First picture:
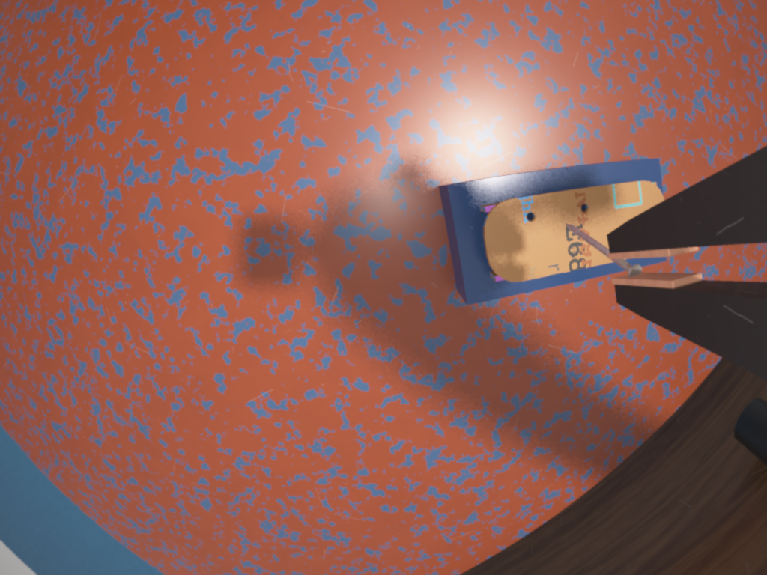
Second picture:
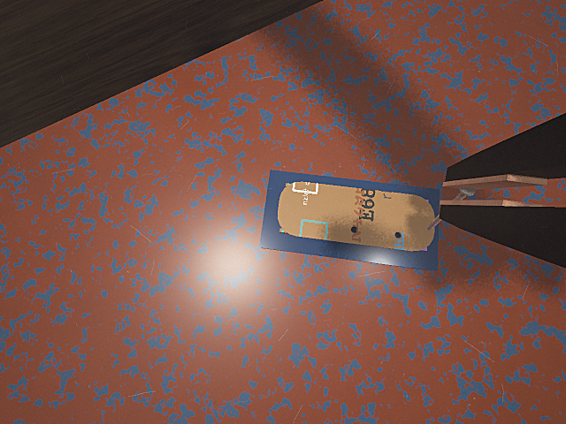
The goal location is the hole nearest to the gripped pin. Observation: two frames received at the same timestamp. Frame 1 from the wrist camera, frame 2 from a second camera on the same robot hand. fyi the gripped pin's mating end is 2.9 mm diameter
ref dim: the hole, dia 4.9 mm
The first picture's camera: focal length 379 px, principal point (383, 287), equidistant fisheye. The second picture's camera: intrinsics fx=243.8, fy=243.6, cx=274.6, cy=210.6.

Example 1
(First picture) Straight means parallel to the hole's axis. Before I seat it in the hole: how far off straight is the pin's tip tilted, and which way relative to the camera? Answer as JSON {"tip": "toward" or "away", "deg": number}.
{"tip": "toward", "deg": 14}
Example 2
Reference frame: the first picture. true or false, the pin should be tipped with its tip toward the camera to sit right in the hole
false
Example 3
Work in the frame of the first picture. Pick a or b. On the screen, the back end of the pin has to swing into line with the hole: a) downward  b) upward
b
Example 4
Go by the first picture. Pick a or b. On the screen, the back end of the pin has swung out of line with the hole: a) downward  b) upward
a
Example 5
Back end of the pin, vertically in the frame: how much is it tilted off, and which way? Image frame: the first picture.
14°, down
